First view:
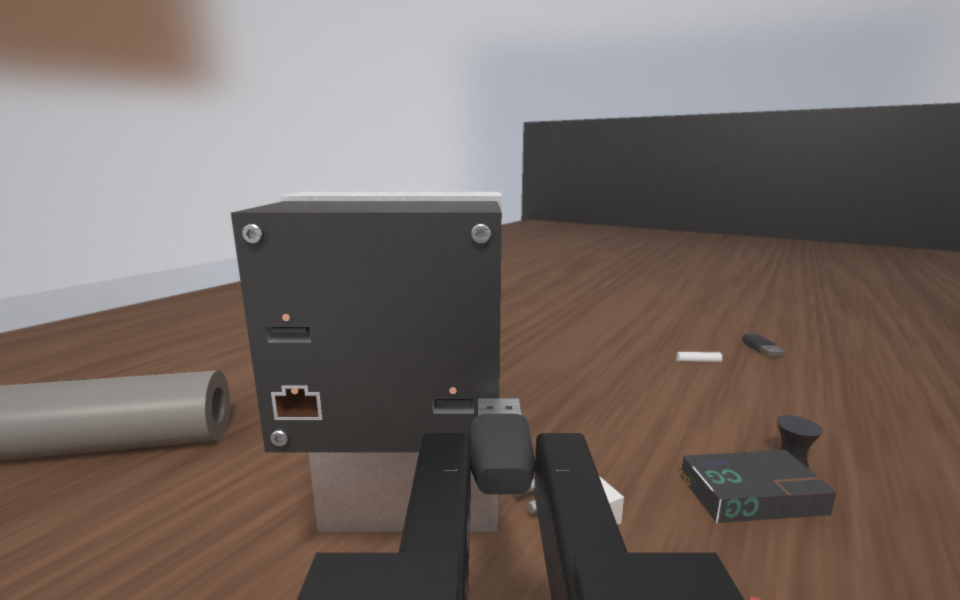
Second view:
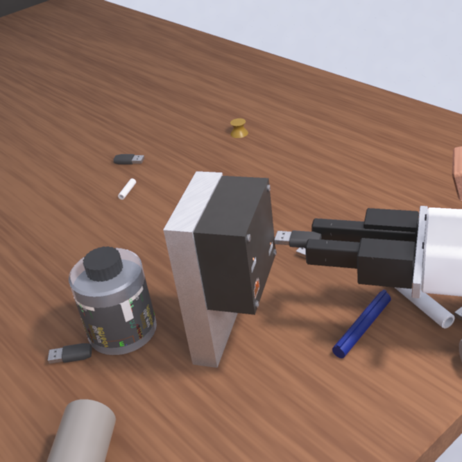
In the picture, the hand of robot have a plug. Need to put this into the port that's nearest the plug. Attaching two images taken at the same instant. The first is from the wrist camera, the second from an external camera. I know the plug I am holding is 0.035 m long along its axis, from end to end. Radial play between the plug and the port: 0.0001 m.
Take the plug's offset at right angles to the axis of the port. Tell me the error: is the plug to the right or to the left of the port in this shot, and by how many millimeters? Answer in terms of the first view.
To the right, 13 millimeters

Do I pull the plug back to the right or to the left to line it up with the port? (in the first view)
left

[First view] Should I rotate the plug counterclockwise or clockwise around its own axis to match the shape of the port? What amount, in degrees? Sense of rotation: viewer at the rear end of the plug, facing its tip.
0 degrees

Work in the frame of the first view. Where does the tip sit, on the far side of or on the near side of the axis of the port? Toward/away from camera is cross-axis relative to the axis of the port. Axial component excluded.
near side

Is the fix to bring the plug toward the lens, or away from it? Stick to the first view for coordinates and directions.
Away from the lens, 1 mm.
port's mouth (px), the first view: (453, 406)
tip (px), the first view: (498, 405)
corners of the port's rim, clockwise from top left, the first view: (432, 398), (474, 398), (474, 413), (432, 413)
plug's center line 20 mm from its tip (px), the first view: (501, 443)
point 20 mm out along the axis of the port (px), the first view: (449, 444)
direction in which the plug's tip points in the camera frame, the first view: [0.00, -0.28, 0.96]
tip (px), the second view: (276, 237)
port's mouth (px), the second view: (270, 248)
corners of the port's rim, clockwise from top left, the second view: (272, 241), (272, 246), (269, 256), (268, 251)
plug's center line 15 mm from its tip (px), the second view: (294, 238)
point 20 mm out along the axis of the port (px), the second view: (296, 250)
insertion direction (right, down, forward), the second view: [-0.96, -0.07, 0.28]
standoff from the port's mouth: 1 mm
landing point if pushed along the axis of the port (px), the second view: (274, 237)
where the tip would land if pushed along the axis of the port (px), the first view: (498, 402)
